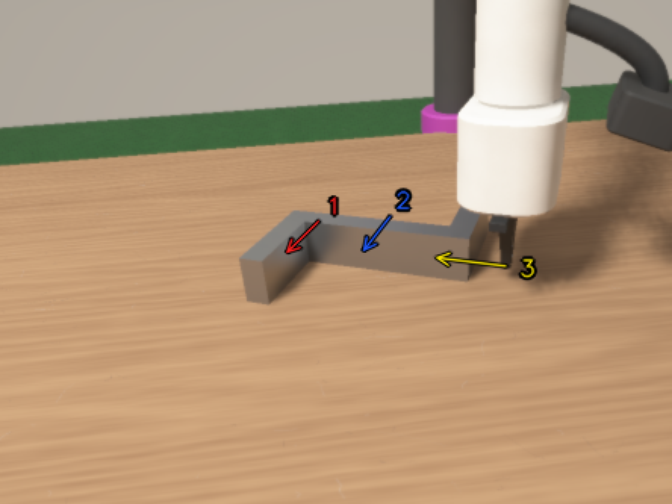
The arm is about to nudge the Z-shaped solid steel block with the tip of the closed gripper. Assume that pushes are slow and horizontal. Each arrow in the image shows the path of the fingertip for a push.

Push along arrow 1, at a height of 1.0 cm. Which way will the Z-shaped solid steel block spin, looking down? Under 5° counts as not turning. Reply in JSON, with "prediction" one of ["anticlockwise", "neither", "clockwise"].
{"prediction": "anticlockwise"}
